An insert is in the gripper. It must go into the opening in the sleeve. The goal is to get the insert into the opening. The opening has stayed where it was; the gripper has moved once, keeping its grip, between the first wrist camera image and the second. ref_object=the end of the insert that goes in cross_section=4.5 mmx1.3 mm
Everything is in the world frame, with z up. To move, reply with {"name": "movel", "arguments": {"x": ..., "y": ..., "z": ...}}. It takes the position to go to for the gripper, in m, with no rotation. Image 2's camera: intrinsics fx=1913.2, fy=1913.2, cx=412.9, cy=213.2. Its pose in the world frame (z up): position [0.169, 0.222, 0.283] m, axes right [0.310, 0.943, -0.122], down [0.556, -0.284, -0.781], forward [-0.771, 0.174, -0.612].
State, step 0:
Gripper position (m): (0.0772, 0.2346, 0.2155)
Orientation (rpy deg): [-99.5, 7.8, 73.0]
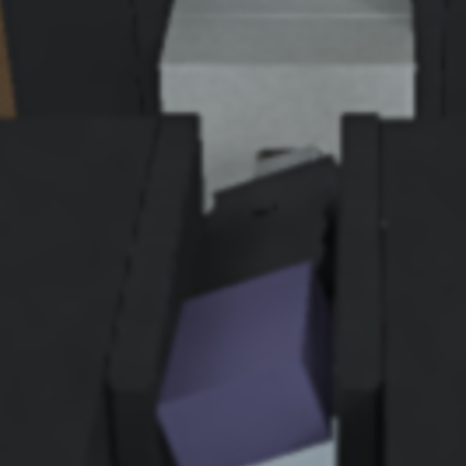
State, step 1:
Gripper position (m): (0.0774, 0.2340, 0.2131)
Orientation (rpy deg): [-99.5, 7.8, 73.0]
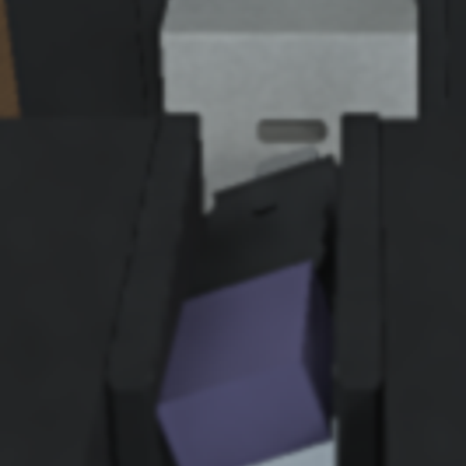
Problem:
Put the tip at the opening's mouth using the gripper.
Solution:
{"name": "movel", "arguments": {"x": 0.0701, "y": 0.2358, "z": 0.2103}}

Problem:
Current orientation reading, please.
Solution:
[-99.5, 7.8, 73.0]
